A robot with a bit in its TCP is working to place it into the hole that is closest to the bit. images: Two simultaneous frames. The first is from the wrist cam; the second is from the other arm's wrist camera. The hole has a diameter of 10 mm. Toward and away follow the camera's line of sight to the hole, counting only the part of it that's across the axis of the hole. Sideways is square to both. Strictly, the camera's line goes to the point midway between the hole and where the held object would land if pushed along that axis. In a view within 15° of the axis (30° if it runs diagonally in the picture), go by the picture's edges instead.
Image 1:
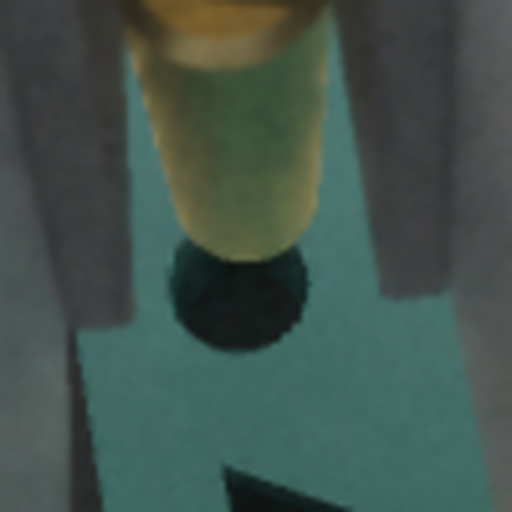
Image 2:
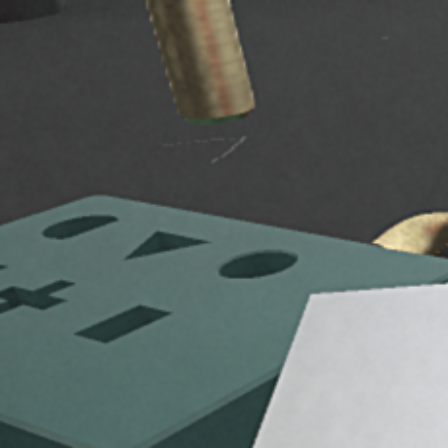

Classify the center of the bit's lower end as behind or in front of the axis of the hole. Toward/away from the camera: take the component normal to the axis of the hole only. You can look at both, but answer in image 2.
in front

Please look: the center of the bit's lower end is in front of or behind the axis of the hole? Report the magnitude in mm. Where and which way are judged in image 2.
in front, 2.3 mm

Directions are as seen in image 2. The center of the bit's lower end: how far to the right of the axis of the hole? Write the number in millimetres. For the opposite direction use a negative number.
0.2

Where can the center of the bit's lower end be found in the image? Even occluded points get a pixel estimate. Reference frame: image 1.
[245, 194]

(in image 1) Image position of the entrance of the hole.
[238, 282]

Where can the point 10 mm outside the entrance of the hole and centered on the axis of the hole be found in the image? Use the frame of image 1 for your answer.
[234, 256]

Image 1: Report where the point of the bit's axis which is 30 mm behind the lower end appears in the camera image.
[229, 39]

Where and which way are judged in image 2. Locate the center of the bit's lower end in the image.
[219, 117]

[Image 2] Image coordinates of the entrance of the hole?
[257, 263]

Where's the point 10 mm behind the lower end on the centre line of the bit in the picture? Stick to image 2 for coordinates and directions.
[195, 27]

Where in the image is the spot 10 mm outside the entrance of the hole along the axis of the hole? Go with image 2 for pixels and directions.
[237, 189]

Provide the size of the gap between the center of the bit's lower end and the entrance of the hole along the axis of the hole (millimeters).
19.4 mm

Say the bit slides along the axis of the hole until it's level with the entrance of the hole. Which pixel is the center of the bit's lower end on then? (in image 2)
[260, 269]

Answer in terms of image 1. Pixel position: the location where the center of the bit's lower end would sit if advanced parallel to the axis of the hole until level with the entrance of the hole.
[252, 254]

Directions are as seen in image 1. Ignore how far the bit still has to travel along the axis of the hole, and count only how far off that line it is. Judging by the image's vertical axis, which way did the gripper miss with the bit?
Up

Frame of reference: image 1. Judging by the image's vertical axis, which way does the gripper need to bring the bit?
Down
